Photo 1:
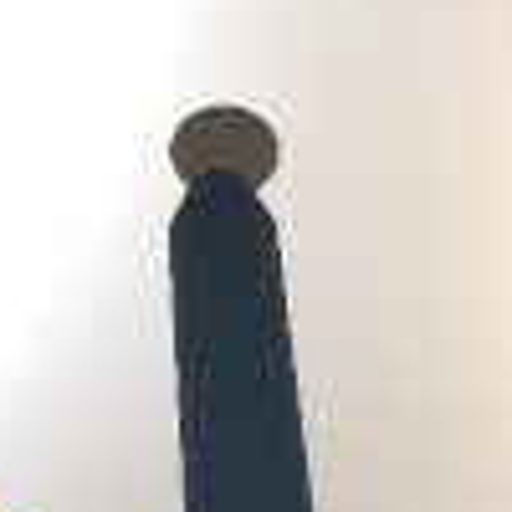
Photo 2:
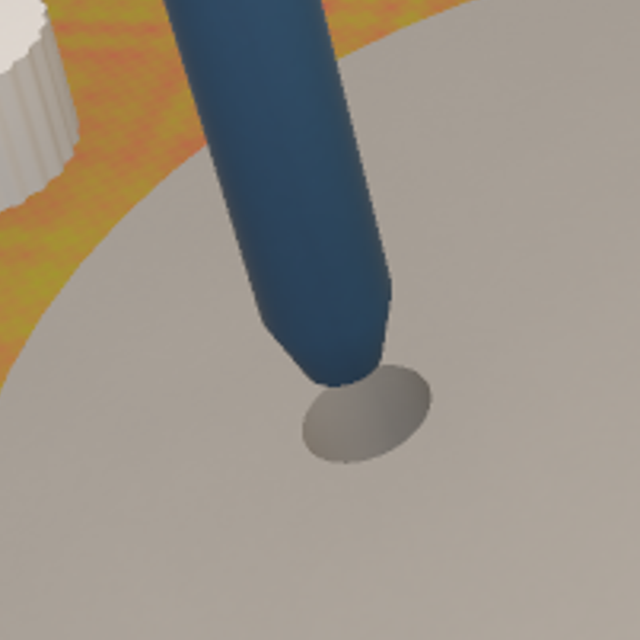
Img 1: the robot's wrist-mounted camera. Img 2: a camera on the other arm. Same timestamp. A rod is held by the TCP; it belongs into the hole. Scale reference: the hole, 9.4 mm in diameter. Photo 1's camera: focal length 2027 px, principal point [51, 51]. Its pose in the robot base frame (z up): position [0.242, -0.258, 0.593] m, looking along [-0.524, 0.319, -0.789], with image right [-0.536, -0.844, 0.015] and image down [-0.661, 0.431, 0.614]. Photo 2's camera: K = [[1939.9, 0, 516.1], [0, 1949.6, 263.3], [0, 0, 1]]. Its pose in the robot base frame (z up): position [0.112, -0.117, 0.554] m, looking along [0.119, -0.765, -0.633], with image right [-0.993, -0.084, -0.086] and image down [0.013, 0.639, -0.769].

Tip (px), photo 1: [218, 194]
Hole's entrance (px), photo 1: [224, 152]
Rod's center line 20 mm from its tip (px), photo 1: [234, 360]
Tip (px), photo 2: [342, 359]
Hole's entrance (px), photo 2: [366, 413]
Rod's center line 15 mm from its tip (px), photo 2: [292, 178]
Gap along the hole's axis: 6 mm
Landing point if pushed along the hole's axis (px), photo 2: [369, 418]
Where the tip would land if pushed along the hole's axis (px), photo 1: [220, 158]

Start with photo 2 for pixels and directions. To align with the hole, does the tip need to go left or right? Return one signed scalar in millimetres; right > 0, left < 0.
0

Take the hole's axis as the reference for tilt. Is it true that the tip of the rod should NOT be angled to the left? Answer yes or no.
yes

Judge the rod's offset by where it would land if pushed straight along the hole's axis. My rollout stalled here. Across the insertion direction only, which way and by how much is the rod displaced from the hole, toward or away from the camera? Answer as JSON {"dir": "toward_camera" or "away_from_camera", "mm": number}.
{"dir": "toward_camera", "mm": 1}

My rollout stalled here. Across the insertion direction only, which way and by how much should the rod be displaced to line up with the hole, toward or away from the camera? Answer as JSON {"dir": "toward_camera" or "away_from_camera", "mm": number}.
{"dir": "away_from_camera", "mm": 1}

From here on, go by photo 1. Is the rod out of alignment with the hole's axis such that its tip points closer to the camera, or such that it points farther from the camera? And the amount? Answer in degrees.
5.4 degrees closer

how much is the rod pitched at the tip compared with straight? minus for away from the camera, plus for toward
+5.4°
